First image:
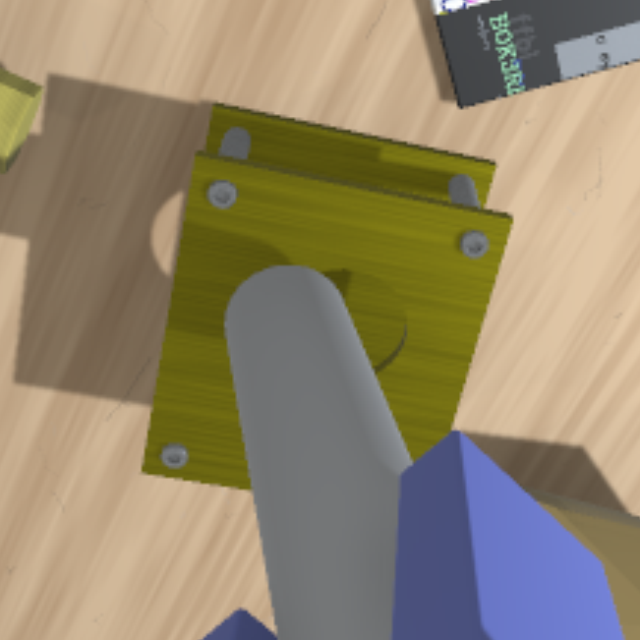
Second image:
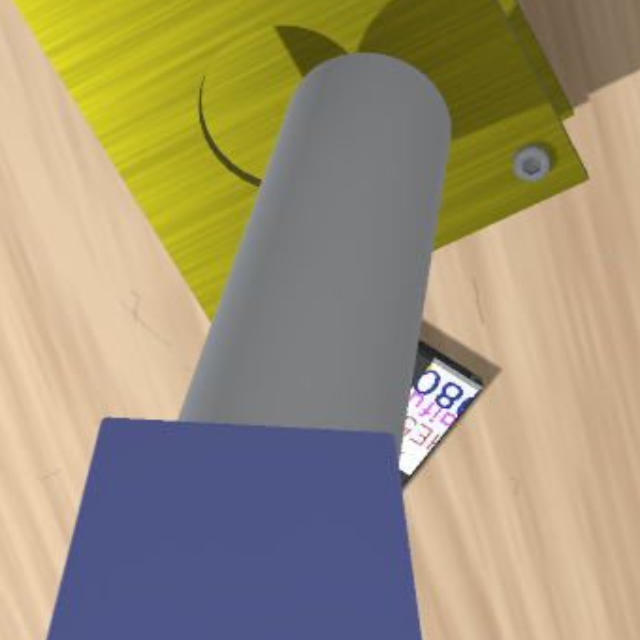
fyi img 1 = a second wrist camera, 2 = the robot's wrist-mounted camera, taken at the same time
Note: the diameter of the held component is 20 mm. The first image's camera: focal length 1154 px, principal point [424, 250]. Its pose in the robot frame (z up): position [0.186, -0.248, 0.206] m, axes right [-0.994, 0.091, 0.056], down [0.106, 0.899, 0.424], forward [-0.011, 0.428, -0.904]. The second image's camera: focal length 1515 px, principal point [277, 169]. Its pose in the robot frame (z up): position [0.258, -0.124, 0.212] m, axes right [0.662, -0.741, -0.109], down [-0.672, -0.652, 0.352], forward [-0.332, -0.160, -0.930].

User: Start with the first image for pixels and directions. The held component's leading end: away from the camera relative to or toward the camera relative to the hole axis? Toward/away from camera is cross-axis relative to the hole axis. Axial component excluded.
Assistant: Toward

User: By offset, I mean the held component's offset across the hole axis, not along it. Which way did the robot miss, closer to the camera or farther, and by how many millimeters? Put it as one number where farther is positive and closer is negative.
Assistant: -5.6 mm

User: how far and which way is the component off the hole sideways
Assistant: 9.8 mm left

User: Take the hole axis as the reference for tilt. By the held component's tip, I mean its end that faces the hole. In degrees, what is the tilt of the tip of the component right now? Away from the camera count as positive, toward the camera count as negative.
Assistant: +5.8°

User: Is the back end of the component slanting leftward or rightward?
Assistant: It slants rightward.

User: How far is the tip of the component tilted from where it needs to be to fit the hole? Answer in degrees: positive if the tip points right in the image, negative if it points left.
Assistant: -9.4°
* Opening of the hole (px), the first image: [343, 326]
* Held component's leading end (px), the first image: [286, 321]
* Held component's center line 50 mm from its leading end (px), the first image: [332, 478]
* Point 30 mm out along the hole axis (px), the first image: [341, 422]
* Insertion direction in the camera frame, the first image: [-0.06, -0.42, 0.90]
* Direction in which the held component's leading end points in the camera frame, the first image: [-0.23, -0.34, 0.91]
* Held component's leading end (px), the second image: [368, 126]
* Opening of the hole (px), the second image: [284, 110]
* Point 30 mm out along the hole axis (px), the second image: [256, 196]
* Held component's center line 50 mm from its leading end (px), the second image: [302, 387]
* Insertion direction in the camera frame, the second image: [0.11, -0.35, 0.93]
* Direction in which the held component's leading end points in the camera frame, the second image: [0.17, -0.51, 0.84]
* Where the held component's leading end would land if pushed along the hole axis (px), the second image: [372, 102]
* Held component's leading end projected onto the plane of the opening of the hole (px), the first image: [288, 294]
